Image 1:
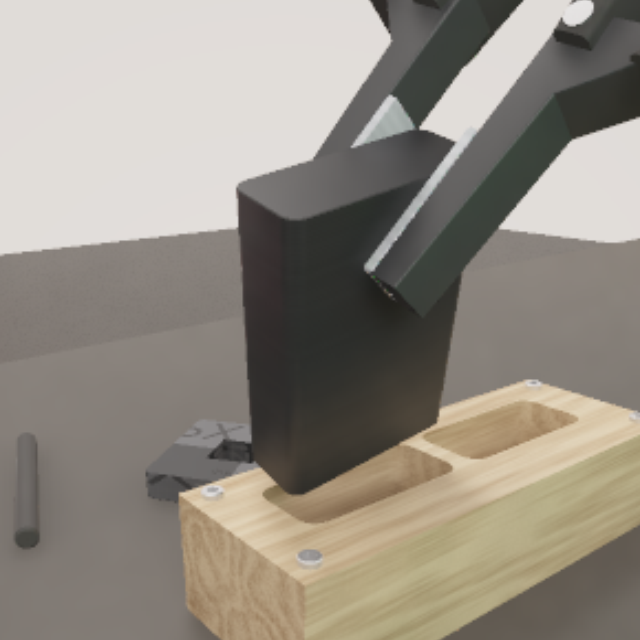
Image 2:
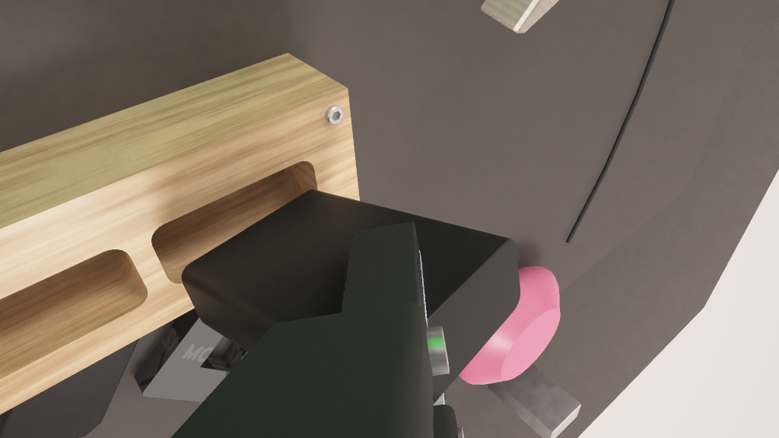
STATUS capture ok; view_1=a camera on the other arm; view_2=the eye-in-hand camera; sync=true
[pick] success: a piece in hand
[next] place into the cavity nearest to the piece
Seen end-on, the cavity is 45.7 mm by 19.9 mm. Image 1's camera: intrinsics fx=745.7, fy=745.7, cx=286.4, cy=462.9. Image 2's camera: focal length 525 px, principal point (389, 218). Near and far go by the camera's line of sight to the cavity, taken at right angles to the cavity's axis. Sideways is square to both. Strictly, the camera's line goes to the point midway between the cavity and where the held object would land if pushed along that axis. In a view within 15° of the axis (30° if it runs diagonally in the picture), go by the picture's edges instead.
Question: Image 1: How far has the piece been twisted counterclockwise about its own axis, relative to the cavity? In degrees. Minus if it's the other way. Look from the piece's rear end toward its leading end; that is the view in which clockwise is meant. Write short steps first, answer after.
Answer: Across its leading end, its midline runs from (269, 477) to (417, 401)
Matched to the cavity, that would run from (271, 478) to (415, 399)
So it's rolled about 2° clockwise
=> -2

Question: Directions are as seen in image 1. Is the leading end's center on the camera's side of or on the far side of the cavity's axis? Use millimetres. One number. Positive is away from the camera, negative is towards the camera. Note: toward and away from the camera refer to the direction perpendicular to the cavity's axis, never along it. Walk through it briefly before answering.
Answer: Image 1: leading end at (347, 437), cavity at (361, 479)
Image 2: leading end at (264, 253), cavity at (244, 220)
Let g be the gap along the axis, d the offset away from image 1's camera, and s the offset to the right in image 1
s ≈ -3.5 mm
In image 1 it looks 9.7 mm out along the axis: 0.9 g + 0.44 d + 0.01 s = 9.7
In image 2 it looks -1.9 mm across the axis (right is positive): -0.89 d - 0.46 s = -1.9
Solving: g = 8.9 mm, d = 3.9 mm
=> 3.9

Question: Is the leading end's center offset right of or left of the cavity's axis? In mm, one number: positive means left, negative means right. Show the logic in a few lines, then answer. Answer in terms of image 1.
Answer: Leading end at (347, 437), cavity at (361, 479)
Gap along the axis ≈ 8.9 mm
Pushed straight in, it lands at (346, 471)
Its miss has a component of 15.1 px left
Scale that way ≈ 4.32 px/mm
Offset = 15.1 / 4.32 = 3.5 mm
=> 3.5

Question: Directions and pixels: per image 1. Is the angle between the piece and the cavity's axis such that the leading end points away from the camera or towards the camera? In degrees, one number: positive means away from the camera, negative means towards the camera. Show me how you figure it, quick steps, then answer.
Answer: If it were straight, the piece would be seen about 67° from end-on
It's seen about 49° from end-on
Its rear end leans 67 - 49 = 18° towards the camera, so its leading end points away from the camera
=> 18
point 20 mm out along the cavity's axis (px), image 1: (364, 397)
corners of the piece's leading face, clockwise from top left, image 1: (246, 454), (392, 383), (444, 420), (293, 501)
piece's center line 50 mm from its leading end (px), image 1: (359, 233)
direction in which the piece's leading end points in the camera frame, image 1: [0.01, 0.72, 0.69]
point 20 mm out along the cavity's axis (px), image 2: (282, 261)
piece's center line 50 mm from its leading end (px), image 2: (410, 313)
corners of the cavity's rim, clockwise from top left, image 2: (145, 232), (312, 156), (321, 211), (173, 289)
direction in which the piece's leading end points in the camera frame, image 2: [-0.74, -0.20, 0.65]
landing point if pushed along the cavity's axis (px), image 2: (248, 235)
